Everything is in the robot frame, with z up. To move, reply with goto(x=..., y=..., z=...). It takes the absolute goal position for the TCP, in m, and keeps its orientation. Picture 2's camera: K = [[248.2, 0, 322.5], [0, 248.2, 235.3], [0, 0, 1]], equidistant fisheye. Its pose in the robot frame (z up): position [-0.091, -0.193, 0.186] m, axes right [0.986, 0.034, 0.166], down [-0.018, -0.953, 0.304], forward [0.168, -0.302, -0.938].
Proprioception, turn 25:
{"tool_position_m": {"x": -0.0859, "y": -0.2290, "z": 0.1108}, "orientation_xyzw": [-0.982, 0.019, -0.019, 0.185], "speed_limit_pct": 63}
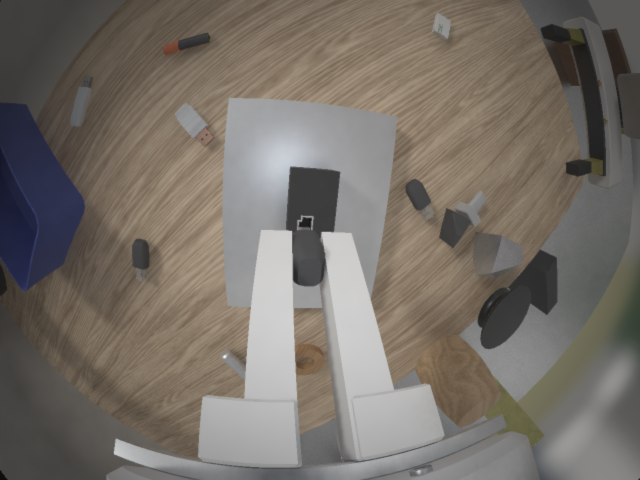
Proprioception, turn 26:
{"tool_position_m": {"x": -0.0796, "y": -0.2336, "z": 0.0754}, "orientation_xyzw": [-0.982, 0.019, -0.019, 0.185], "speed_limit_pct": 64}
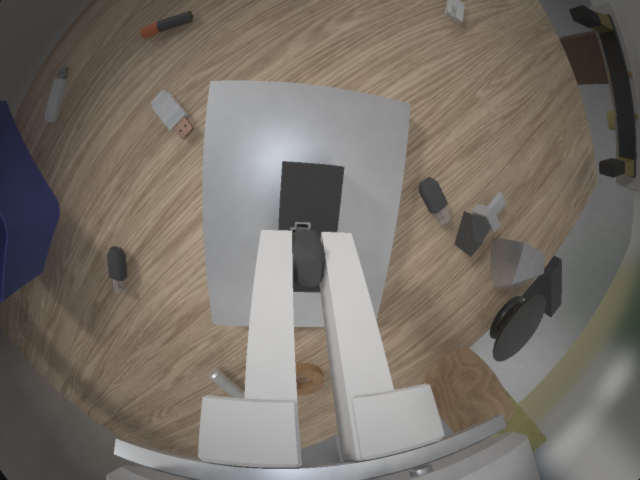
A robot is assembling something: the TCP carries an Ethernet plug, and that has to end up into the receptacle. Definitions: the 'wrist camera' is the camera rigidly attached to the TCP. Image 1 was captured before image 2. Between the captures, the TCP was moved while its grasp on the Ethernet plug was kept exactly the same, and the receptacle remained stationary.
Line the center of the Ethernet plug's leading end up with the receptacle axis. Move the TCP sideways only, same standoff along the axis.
goto(x=-0.0796, y=-0.2336, z=0.0754)
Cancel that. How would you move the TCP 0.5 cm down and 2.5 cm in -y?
goto(x=-0.0796, y=-0.2586, z=0.0704)
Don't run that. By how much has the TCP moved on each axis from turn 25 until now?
{"x": 0.0063, "y": -0.0046, "z": -0.0354}
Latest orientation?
[-0.982, 0.019, -0.019, 0.185]
